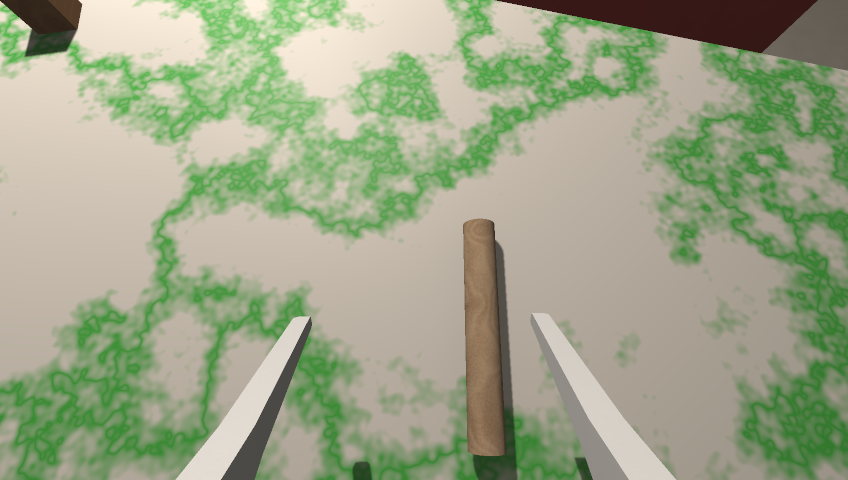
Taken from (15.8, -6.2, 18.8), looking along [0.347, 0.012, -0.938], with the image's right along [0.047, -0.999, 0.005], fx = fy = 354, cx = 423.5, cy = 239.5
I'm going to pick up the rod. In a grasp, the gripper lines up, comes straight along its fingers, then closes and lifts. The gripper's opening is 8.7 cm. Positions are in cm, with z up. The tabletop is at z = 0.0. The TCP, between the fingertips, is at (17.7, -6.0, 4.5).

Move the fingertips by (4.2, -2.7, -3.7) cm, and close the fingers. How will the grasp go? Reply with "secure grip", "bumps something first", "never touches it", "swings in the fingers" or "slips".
secure grip
